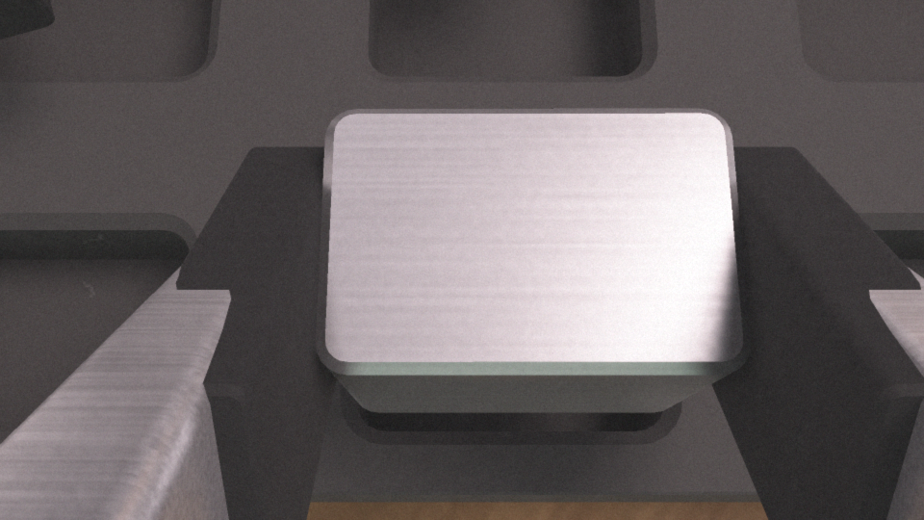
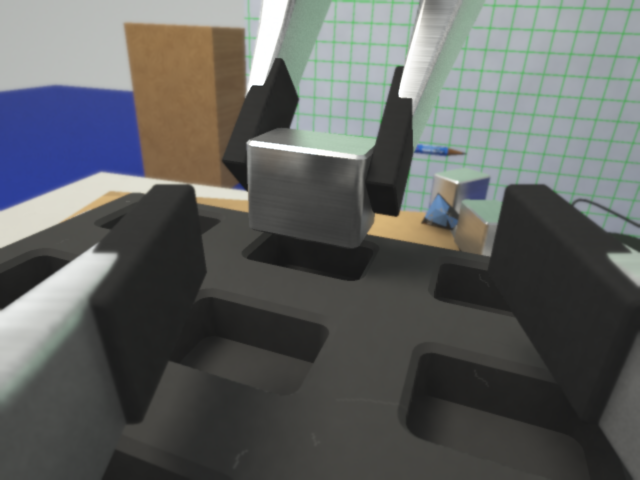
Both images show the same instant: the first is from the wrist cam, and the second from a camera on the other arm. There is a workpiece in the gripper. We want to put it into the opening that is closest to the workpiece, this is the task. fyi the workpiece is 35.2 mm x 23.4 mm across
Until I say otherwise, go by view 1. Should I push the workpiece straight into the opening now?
Yes. It's lined up and straight, so guide it straight in.
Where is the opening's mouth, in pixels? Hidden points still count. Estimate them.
x=510, y=324
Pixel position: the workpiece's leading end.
x=514, y=308
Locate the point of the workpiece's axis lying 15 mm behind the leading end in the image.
x=522, y=272
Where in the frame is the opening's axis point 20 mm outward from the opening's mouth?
x=520, y=281
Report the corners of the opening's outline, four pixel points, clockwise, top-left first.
x=360, y=225, x=656, y=225, x=669, y=429, x=353, y=429
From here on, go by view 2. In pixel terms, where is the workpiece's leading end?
x=313, y=226
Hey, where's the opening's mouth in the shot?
x=312, y=249
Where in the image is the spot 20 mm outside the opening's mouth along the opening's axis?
x=314, y=191
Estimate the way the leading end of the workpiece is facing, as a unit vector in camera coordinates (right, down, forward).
[-0.04, 0.90, 0.43]
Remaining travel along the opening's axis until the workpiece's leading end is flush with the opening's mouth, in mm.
8.4 mm
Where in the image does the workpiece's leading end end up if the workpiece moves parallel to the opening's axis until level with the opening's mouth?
x=312, y=249
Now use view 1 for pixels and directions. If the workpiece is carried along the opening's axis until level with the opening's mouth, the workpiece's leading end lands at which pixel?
x=510, y=324
